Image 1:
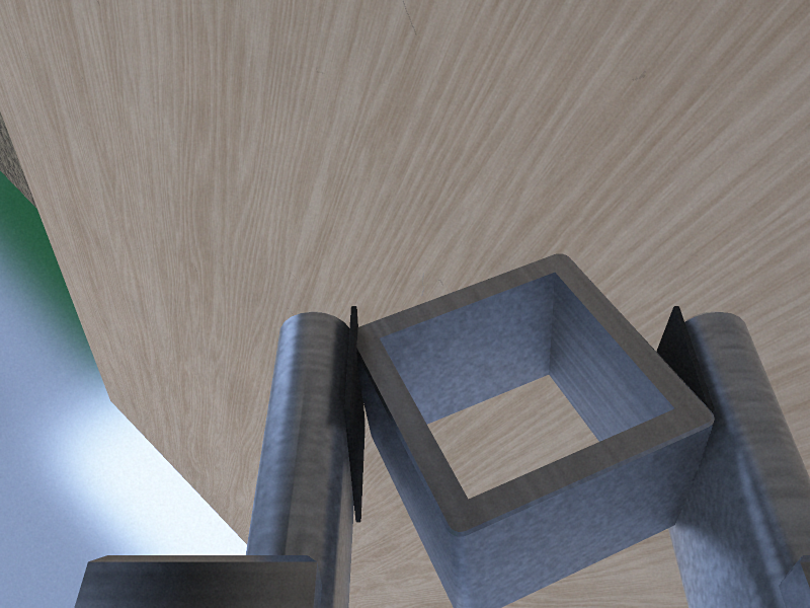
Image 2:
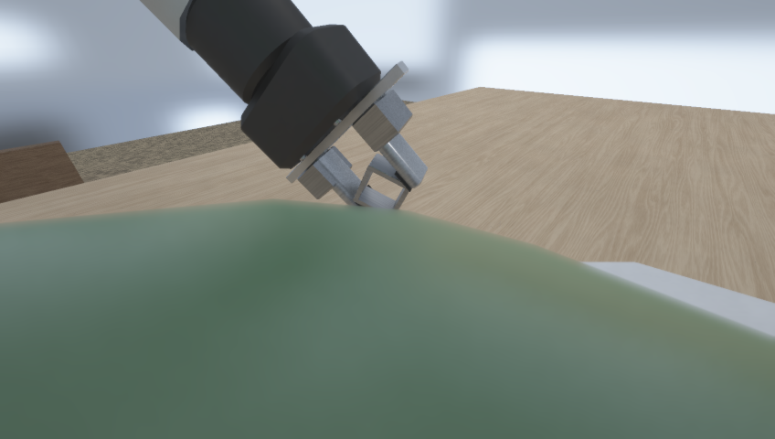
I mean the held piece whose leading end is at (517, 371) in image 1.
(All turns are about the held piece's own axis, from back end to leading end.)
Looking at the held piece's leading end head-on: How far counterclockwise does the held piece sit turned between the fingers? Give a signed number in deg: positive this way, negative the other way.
+22.9
